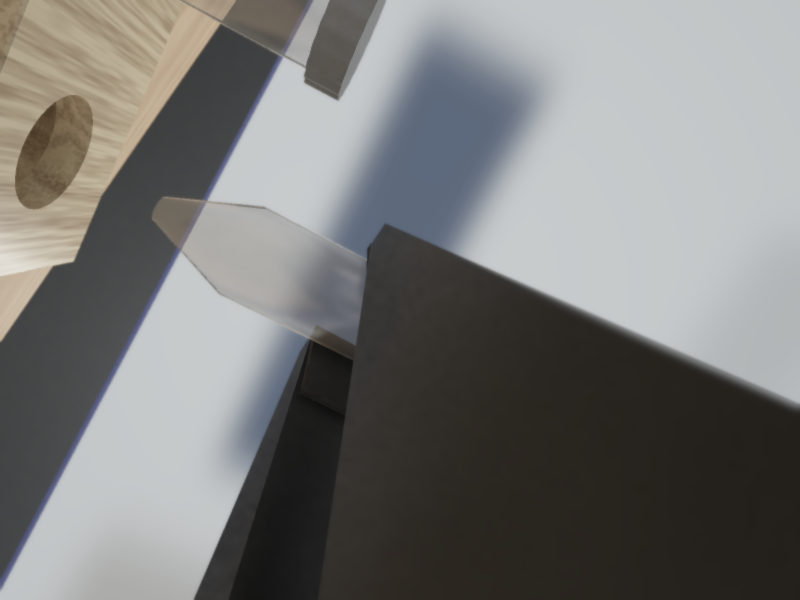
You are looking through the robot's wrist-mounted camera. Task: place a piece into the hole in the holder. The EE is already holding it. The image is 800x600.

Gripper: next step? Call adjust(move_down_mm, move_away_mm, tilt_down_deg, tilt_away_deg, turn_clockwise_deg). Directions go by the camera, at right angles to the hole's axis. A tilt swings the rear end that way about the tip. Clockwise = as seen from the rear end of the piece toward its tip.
adjust(-1.0, 0.1, -2, 1, 0)
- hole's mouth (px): (57, 153)
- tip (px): (158, 208)
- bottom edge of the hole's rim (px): (29, 208)
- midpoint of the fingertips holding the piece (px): (380, 309)
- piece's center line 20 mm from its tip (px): (268, 263)
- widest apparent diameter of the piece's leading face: 25 px
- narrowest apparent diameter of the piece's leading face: 8 px
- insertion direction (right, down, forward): [-0.89, -0.42, -0.17]
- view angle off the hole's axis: 66°
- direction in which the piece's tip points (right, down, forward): [-0.88, -0.45, -0.14]
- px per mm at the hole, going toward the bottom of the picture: 6.2
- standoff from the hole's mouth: 18 mm
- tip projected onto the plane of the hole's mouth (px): (54, 158)
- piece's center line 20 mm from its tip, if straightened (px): (270, 260)
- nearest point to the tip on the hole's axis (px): (161, 202)
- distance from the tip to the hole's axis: 1 mm
